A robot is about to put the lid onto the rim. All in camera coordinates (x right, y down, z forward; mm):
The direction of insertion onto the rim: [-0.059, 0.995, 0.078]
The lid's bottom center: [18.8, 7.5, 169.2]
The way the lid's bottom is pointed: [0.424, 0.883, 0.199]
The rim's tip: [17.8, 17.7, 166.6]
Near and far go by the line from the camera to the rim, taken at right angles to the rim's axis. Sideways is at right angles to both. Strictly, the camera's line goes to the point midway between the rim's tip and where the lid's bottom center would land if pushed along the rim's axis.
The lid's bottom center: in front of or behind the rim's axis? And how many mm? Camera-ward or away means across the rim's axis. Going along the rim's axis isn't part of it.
3.3 mm behind
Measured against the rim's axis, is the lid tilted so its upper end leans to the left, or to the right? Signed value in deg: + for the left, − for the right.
27
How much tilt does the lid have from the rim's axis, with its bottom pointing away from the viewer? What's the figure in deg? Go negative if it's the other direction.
12
